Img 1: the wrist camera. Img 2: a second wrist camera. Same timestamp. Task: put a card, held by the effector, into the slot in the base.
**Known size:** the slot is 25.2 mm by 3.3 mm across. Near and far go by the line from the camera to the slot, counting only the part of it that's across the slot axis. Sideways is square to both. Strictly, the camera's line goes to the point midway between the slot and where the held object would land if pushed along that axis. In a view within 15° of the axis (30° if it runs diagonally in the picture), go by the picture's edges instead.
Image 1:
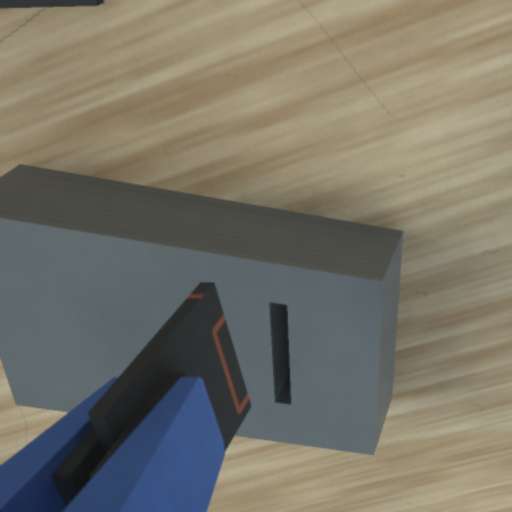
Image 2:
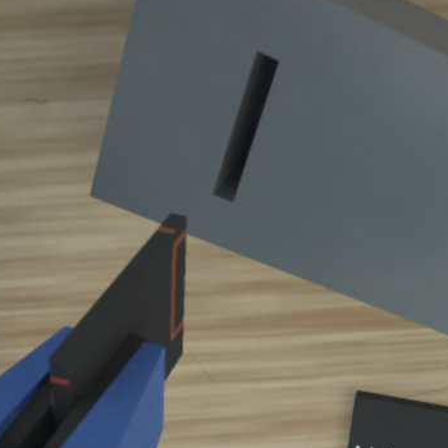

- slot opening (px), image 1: [280, 356]
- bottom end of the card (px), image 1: [228, 346]
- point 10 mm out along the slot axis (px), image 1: [263, 389]
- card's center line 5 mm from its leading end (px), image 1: [215, 364]
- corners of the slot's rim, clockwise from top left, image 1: [269, 302], [287, 304], [291, 404], [274, 402]
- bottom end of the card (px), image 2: [177, 286]
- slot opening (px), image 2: [244, 130]
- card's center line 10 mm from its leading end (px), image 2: [148, 327]
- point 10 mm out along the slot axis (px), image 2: [222, 154]
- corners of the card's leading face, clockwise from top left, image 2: [171, 212], [187, 215], [183, 352], [168, 349]
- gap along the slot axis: 19.7 mm
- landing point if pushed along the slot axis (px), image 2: [223, 225]
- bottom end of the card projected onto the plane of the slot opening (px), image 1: [269, 281]

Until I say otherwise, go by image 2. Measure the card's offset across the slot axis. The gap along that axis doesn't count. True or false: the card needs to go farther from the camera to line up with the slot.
False

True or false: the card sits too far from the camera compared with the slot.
True

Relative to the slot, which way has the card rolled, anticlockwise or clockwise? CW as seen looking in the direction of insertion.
anticlockwise

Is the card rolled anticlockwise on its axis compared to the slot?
yes

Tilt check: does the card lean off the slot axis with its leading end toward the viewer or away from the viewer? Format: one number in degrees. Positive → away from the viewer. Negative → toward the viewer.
-3

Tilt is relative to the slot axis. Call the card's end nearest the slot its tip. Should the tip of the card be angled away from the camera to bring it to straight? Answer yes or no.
yes
